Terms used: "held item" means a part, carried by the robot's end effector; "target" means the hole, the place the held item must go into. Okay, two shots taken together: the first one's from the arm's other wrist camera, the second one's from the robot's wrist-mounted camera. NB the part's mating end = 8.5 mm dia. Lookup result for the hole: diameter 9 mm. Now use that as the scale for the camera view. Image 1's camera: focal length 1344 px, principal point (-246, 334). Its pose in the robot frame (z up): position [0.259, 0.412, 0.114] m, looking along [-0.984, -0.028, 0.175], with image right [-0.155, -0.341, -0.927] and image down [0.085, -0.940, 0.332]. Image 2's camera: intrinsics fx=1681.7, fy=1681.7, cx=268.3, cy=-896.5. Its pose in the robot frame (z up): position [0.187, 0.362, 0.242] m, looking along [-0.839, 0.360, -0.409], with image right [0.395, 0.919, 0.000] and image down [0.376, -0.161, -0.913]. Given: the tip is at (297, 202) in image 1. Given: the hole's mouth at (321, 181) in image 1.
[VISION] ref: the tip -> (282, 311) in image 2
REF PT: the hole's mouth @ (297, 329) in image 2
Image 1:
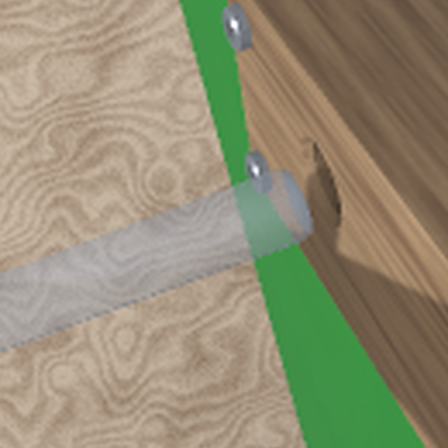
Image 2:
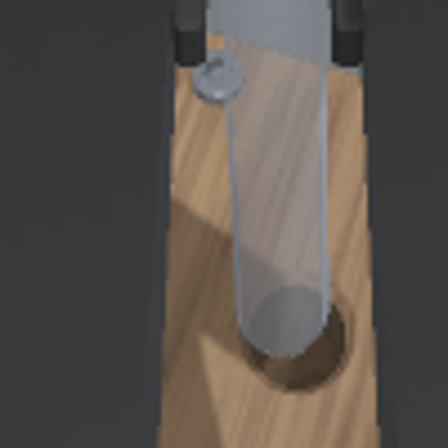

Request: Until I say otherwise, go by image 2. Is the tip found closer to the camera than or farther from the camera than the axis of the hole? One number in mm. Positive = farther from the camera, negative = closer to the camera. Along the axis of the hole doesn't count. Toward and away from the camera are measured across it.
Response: 0

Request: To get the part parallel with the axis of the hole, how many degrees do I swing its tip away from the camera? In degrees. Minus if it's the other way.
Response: -1

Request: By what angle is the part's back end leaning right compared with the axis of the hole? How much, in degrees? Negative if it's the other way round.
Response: -1

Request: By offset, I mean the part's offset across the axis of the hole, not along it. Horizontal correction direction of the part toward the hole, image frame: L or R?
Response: R

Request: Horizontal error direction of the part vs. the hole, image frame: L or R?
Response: L
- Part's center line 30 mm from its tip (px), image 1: (41, 297)
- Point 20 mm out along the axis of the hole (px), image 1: (145, 243)
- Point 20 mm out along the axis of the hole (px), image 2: (298, 188)
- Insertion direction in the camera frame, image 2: [0.00, 0.91, 0.41]
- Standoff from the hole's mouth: 3 mm
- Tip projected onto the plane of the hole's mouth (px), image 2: (281, 331)
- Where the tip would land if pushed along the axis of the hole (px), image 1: (324, 193)
